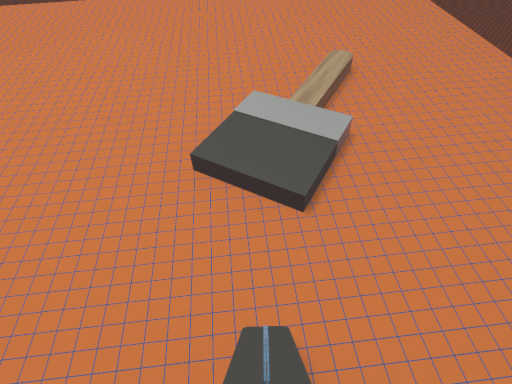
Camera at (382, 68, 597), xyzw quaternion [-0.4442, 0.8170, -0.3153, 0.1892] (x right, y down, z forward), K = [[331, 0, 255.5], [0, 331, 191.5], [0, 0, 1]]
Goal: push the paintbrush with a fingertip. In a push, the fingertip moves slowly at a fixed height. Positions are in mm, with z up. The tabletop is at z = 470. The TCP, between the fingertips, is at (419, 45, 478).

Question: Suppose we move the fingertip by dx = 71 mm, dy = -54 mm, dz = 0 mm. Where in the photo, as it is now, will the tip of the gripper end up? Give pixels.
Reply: (276, 162)

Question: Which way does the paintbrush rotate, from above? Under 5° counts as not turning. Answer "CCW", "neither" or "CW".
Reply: neither

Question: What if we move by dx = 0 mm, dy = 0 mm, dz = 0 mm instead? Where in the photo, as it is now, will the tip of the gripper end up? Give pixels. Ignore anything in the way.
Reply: (265, 330)

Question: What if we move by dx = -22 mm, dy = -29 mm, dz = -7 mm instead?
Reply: (366, 344)

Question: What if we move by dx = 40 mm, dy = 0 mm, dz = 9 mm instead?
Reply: (211, 237)
